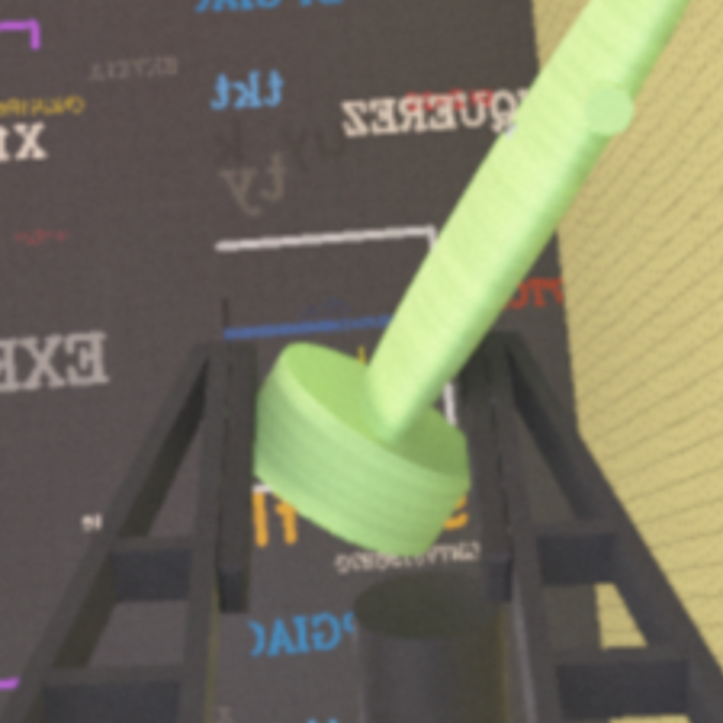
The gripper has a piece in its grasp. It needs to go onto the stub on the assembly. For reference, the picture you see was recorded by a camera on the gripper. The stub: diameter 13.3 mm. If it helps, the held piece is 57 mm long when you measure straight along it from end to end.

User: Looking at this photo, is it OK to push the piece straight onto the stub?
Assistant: Not yet. Tilt the piece's rear end 35 degrees left, pivoting on its leading end. Shift the piece 7.6 mm right and 6.0 mm closer to the camera. Then push it straight on.
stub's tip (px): (427, 604)
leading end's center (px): (332, 488)
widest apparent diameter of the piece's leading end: 226 px
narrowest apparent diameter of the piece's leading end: 73 px
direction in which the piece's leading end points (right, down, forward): [-0.52, 0.82, 0.24]
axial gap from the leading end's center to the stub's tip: 9.0 mm
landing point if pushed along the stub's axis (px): (340, 581)
